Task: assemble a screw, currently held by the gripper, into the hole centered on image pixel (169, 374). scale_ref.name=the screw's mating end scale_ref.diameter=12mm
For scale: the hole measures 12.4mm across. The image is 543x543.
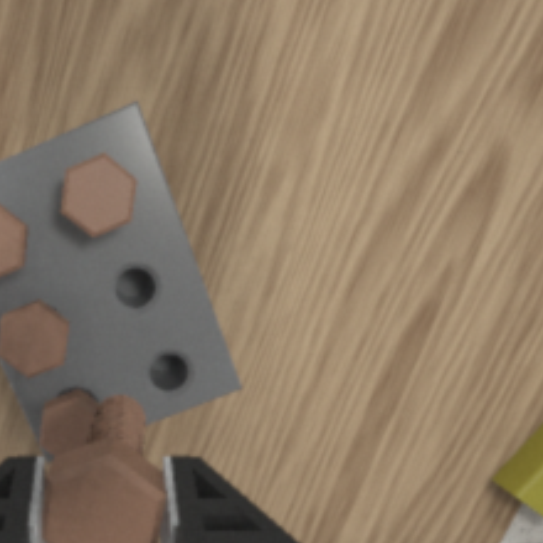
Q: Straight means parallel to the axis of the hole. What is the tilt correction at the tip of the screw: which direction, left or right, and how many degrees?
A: Left, 4.9°
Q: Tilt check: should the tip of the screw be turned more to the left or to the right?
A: left
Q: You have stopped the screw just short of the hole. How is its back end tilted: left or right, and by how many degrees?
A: Left, 4.9°
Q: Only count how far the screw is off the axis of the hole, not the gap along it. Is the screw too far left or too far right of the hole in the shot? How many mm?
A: Left, 15.4 mm
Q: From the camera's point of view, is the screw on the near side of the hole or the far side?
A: The near side.
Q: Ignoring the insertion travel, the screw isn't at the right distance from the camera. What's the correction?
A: Move it farther from the camera.
